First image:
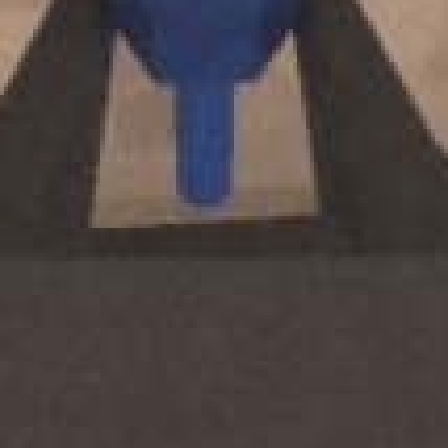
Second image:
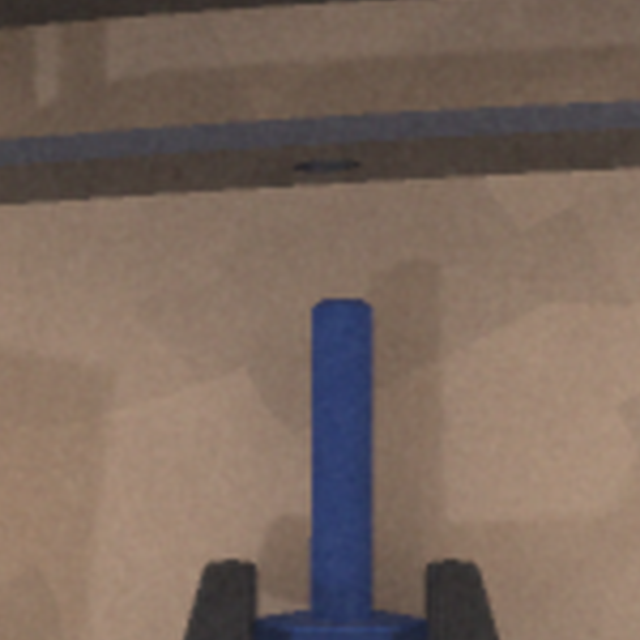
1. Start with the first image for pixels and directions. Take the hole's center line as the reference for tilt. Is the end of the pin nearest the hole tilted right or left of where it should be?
left
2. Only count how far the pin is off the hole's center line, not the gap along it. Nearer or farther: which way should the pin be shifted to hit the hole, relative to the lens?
Nearer
